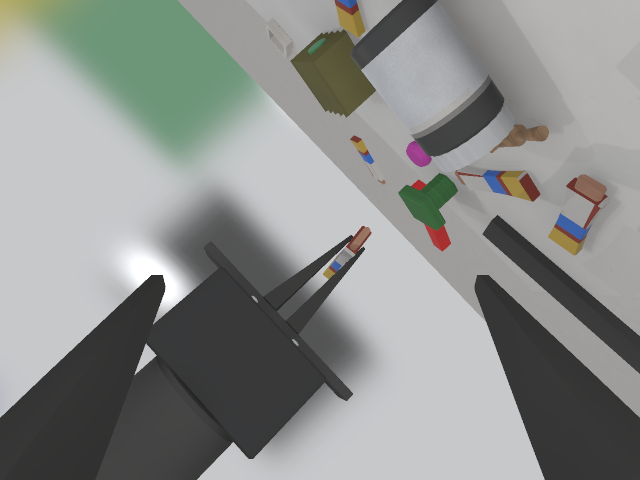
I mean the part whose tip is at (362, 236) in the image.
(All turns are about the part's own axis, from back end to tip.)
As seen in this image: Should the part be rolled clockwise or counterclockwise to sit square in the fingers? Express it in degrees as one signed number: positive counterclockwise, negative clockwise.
-8
